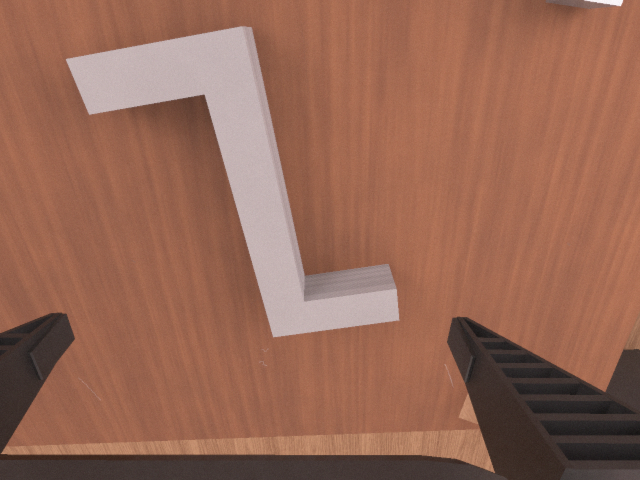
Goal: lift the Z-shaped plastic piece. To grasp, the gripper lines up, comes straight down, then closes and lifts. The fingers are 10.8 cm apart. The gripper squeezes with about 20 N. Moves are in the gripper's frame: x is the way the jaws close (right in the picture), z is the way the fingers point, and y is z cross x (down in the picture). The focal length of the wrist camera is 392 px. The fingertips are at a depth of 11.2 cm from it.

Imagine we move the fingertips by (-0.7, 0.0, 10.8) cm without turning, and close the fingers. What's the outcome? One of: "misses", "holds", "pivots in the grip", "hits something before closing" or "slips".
holds
